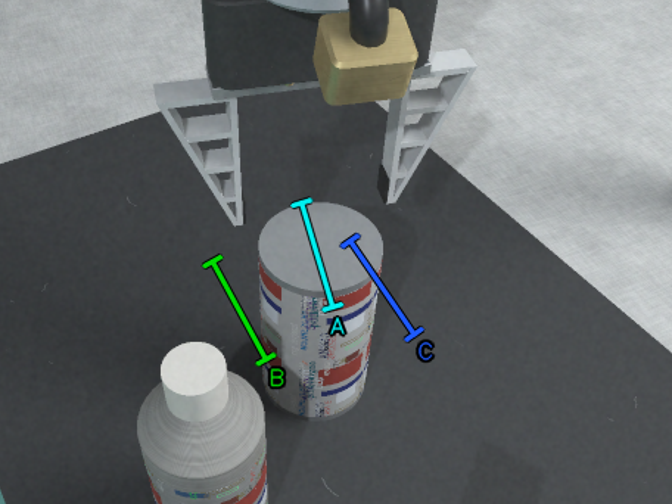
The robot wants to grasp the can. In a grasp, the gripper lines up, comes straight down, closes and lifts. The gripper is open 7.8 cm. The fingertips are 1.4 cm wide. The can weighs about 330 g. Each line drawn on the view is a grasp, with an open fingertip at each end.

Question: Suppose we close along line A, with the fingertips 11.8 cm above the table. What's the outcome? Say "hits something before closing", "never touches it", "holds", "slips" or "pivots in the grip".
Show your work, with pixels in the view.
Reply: Open fingertips: (301, 202) and (332, 307)
Way in: clear.
The fingers overlap it by 0.4 cm from their tips.
Width at the pads: 6.5 cm
Once gripped, the pads press on it head-on.
Weight: about 330 g
Center of mass: (317, 317), 0.3 cm horizontally from the middle of where it's gripped
The pads can hold that.
Answer: holds
